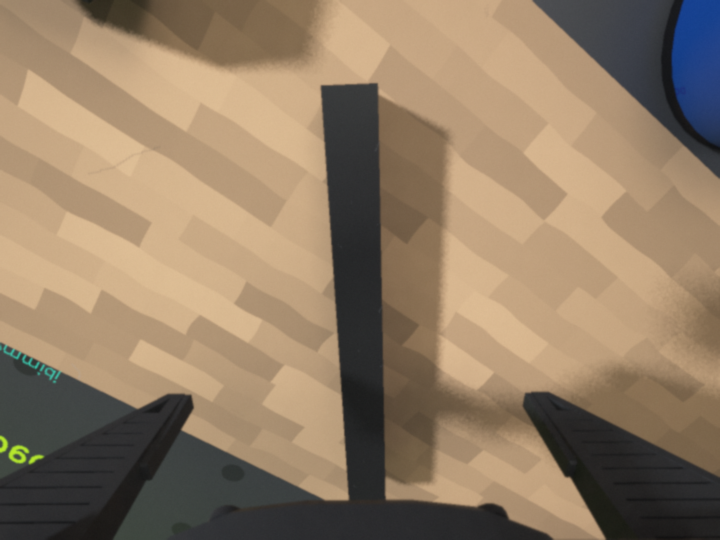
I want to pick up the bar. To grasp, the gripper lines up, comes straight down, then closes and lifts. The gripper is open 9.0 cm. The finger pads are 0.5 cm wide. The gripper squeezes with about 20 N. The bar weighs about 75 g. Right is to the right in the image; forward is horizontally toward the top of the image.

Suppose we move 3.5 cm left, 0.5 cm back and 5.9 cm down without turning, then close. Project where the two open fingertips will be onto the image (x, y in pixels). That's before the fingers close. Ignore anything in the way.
[172, 316] and [382, 315]

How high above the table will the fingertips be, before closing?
0.8 cm

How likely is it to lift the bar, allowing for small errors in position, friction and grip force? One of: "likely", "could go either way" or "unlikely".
could go either way
